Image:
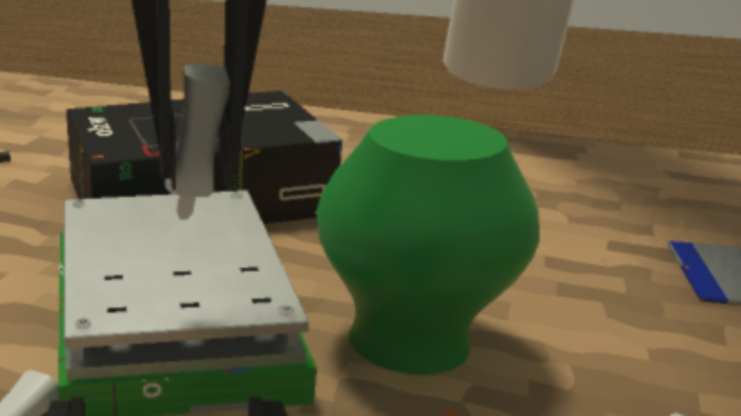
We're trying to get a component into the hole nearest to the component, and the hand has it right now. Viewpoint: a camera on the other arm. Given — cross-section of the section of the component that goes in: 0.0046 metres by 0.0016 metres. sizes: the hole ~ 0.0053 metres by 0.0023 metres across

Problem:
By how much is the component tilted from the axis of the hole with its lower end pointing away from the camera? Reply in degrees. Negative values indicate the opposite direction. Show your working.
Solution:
If it were straight, the component would be seen about 65° from end-on
It's seen about 59° from end-on
Its tail end leans 65 - 59 = 6° towards the camera, so its lower end points away from the camera
Answer: 6

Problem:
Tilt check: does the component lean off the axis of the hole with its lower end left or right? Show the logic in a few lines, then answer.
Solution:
Lower end at [183, 219]
30 mm back along its center line: [200, 122]
If it were straight, that would be at [182, 116]
The difference has a component of 17.9 px right
At about 3.81 px/mm, that's 17.9 / 3.81 = 4.7 mm
Its tail end leans asin(4.7 / 30) = 9° that way, so its lower end points left
Answer: Left
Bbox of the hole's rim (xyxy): [180, 302, 199, 307]
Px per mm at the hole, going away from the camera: 1.7
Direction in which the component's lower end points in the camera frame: [-0.14, 0.82, 0.56]
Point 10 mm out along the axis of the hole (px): [189, 275]

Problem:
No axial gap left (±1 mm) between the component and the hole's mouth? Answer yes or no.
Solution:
No
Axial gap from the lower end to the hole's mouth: 27.2 mm
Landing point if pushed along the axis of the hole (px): [183, 302]
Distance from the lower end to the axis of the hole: 2.3 mm
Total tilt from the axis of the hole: 11 deg
